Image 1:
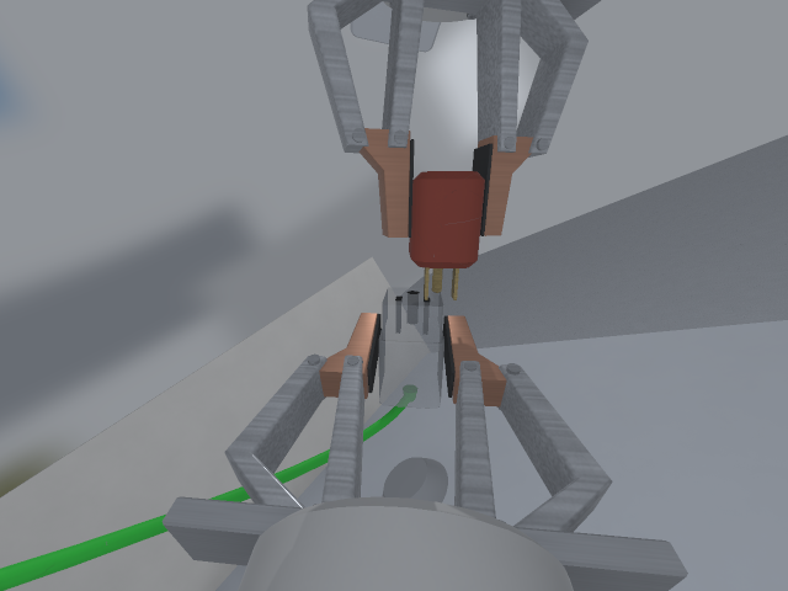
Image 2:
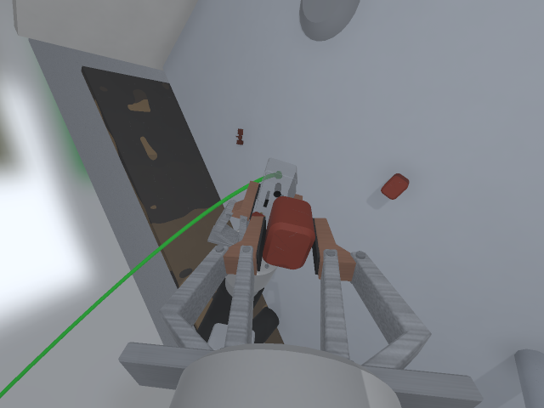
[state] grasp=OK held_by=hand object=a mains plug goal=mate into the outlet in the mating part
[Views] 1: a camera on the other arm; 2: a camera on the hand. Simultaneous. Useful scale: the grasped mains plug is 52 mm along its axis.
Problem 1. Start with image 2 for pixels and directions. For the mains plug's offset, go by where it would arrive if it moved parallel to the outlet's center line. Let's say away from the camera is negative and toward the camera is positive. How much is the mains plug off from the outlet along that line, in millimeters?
-3 mm
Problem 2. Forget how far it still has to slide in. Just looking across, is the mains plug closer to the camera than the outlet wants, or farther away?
farther away
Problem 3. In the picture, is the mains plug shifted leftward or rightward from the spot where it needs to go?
It's shifted rightward.
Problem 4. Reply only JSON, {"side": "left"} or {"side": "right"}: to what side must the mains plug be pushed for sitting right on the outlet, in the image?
{"side": "left"}
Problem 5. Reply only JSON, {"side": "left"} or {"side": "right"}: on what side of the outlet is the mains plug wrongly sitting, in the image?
{"side": "right"}
